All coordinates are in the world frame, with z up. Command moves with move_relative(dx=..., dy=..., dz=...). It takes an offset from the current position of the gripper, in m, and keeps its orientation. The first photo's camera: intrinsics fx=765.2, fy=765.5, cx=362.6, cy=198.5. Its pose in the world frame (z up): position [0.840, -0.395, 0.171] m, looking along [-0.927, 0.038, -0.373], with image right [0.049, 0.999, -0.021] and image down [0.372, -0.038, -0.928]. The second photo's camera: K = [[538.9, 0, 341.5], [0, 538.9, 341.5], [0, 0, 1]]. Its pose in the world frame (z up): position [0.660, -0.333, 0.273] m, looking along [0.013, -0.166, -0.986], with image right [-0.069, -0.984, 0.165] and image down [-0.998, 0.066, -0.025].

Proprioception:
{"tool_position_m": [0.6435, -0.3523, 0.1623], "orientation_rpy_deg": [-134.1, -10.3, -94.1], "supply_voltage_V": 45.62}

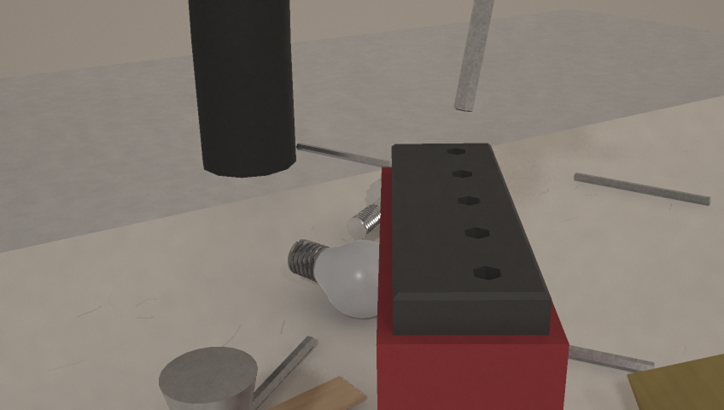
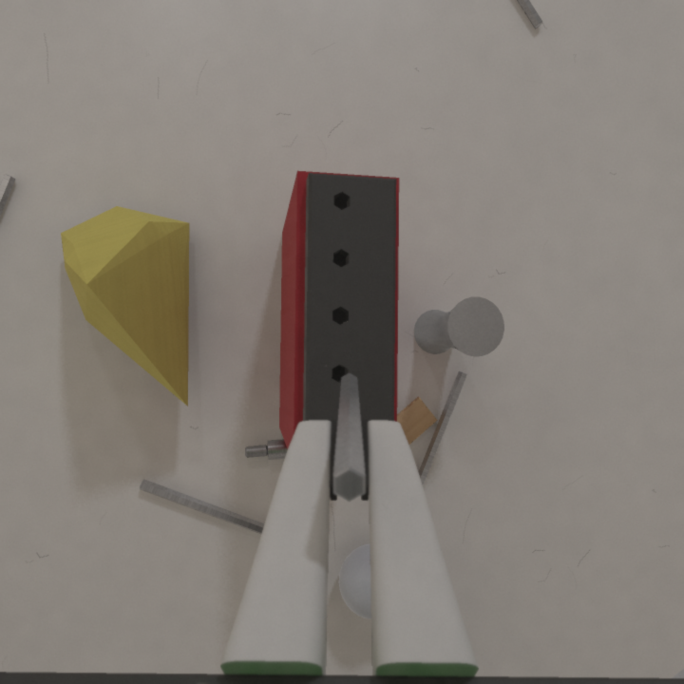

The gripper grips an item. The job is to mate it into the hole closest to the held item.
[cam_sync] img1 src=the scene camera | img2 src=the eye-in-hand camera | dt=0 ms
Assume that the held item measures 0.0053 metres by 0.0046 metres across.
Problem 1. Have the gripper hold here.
move_relative(dx=0.0000, dy=0.0000, dz=0.0000)
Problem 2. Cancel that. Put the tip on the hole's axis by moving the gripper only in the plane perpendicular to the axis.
move_relative(dx=0.0018, dy=-0.0001, dz=0.0000)
